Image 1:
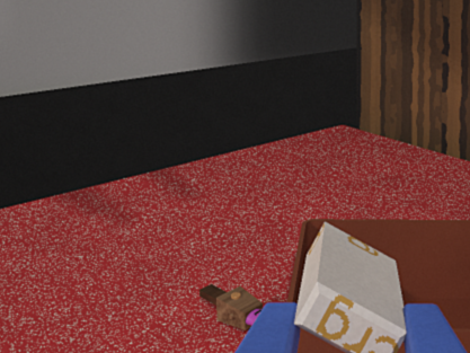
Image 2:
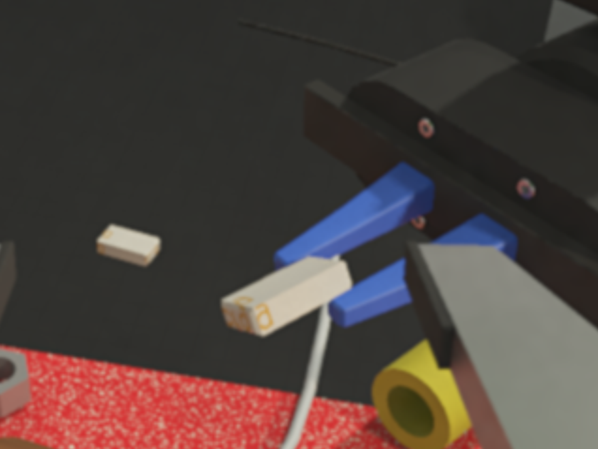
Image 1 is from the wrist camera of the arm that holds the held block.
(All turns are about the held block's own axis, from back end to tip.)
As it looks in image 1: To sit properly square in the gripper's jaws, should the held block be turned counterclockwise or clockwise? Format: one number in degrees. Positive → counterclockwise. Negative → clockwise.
28.6
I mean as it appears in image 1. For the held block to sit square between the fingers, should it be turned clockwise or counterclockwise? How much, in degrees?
28.6° counterclockwise
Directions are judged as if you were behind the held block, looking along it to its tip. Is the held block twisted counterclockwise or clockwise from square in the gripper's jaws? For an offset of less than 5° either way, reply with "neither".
Clockwise
